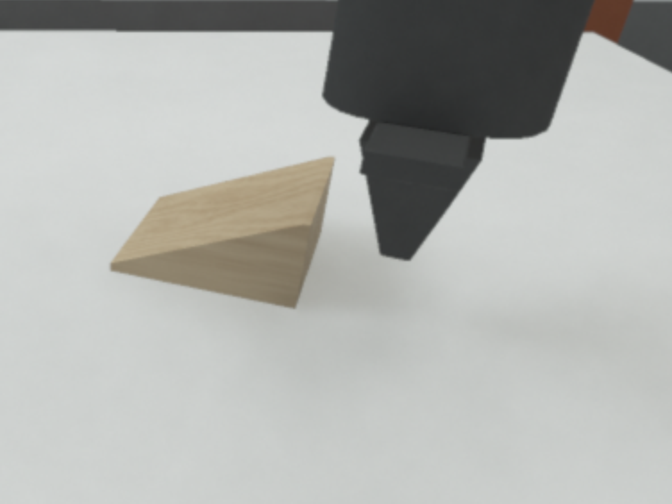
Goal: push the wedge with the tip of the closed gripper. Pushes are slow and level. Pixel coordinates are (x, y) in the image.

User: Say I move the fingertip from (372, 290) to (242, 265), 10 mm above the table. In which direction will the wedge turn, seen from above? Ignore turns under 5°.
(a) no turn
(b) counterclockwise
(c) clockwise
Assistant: c
